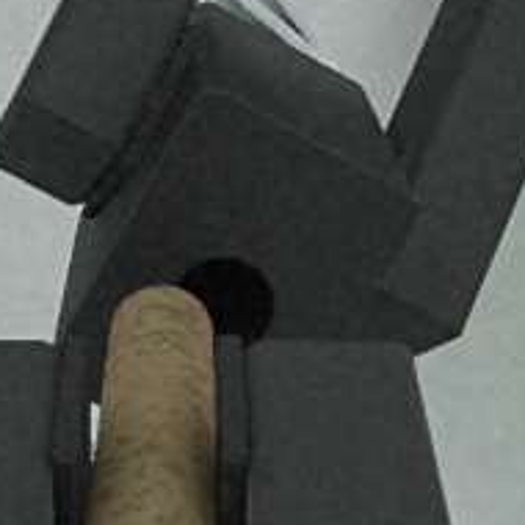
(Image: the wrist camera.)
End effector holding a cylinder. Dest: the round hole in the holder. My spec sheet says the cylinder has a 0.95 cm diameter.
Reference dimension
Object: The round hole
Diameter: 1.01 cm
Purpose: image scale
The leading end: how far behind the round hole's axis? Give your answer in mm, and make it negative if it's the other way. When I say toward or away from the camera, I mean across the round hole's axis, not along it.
0
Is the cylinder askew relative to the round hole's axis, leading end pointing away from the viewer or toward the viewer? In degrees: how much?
0°
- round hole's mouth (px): (222, 307)
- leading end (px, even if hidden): (161, 330)
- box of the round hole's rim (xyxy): [172, 258, 273, 355]
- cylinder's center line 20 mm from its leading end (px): (157, 407)
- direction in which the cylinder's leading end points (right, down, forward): [0.00, -0.38, 0.93]
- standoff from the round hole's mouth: 7 mm
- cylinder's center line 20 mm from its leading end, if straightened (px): (159, 406)
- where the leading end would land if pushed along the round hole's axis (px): (162, 306)
